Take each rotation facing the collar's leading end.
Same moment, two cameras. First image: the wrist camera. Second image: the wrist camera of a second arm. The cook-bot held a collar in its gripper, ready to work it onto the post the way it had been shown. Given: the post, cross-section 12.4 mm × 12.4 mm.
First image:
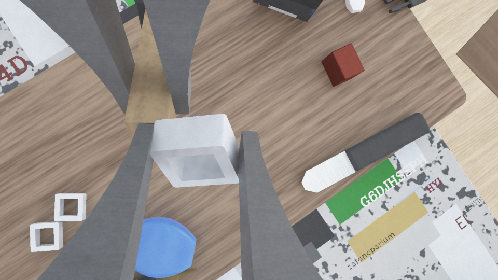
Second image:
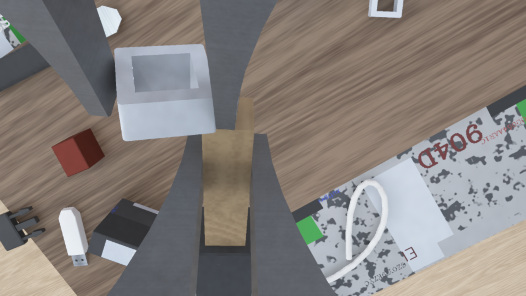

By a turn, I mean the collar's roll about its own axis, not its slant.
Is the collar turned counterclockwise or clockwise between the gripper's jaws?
clockwise
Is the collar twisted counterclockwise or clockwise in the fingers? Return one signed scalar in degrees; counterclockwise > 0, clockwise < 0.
-19
